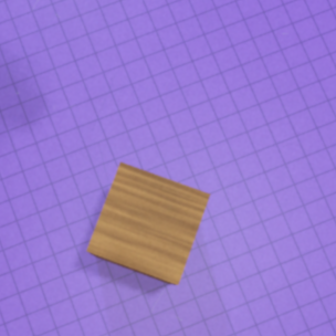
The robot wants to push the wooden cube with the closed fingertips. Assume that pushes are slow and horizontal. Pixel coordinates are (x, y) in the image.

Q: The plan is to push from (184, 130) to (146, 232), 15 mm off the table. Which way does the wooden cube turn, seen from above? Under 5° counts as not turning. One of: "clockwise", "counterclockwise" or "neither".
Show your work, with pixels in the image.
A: In the image, it goes mostly down.
The center of mass is at (147, 228).
The push's line passes through the center of mass.
Pushing down, through the center of mass, slides it with almost no turn.
Answer: neither
